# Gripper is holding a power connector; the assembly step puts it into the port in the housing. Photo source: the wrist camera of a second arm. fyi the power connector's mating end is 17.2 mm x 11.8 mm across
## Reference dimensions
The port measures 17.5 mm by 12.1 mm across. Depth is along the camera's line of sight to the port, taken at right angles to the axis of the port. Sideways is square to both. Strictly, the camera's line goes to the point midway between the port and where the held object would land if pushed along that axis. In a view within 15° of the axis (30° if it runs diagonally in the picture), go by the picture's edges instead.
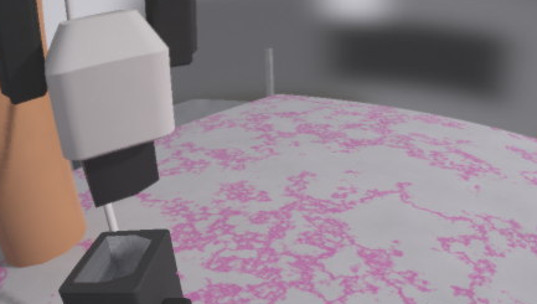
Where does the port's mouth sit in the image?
(115, 256)
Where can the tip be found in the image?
(119, 177)
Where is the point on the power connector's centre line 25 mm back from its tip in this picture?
(97, 37)
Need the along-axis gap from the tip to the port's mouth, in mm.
16.8 mm
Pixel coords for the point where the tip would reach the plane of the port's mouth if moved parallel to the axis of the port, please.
(138, 256)
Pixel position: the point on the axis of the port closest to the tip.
(95, 179)
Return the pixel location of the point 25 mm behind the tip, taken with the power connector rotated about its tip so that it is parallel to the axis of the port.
(97, 37)
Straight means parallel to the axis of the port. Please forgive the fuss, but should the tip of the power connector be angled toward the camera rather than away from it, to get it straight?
Yes
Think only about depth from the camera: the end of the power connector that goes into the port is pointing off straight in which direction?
Away from the camera
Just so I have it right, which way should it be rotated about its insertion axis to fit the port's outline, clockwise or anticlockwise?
Clockwise
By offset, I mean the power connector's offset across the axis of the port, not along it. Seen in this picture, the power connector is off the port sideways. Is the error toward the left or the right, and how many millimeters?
Toward the right, 4.4 mm
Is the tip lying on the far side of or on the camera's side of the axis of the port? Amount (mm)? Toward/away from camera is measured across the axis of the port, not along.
Camera's side, 2.6 mm
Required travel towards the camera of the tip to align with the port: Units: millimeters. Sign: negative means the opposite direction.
-2.6
